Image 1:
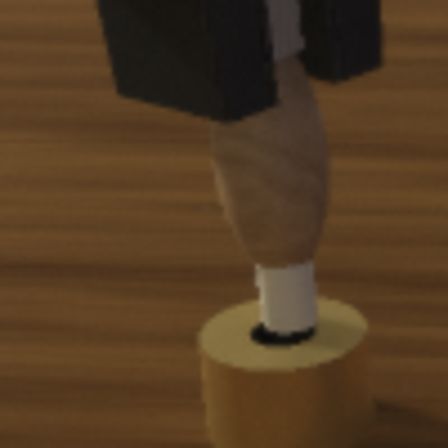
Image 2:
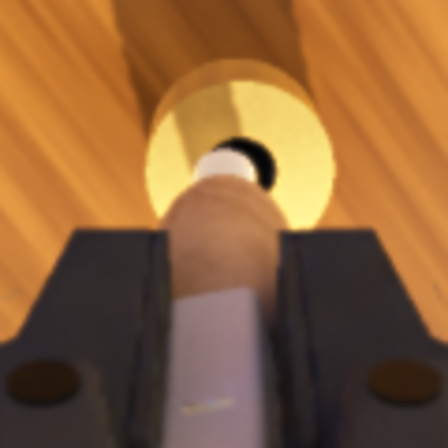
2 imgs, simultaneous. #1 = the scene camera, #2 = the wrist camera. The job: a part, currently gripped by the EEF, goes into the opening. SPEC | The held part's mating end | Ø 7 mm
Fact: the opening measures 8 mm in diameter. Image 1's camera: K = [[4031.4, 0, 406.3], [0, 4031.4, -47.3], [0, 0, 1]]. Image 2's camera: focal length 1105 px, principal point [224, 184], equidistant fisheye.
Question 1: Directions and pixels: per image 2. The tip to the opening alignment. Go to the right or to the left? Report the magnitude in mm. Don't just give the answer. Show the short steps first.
Tip at [224, 177], opening at [240, 172]
Gap along the axis ≈ 0.5 mm
Pushed straight in, it lands at [223, 176]
Its miss has a component of 16.7 px to the left
Scale that way ≈ 8.89 px/mm
Offset = 16.7 / 8.89 = 1.9 mm
Answer: 1.9 mm right
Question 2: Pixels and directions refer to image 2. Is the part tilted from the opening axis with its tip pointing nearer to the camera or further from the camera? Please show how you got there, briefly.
If it were straight, the part would be seen about 18° from end-on
It's seen about 23° from end-on
Its back end leans 23 - 18 = 5° further from the camera, so its tip points nearer to the camera
Answer: nearer
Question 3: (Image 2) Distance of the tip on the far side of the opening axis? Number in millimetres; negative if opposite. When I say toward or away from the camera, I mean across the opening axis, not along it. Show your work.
Image 2: tip at [224, 177], opening at [240, 172]
Image 1: tip at [291, 323], opening at [283, 332]
Let g be the gap along the axis, d the offset away from image 2's camera, and s the offset to the right in image 2
s ≈ -1.9 mm
In image 2 it looks 0.3 mm out along the axis: 0.3 g + 0.95 d + 0.02 s = 0.3
In image 1 it looks 1.1 mm out along the axis: 0.9 g + 0.31 d - 0.31 s = 1.1
Solving: g = 0.5 mm, d = 0.2 mm
Answer: +0.2
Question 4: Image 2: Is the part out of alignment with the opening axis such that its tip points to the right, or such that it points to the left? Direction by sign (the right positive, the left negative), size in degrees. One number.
+2
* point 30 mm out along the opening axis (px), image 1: [264, 113]
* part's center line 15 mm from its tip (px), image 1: [277, 211]
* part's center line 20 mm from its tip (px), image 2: [224, 258]
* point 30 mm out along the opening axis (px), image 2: [254, 274]
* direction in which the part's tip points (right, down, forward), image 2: [0.00, -0.39, 0.92]
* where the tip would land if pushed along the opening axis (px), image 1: [291, 326]
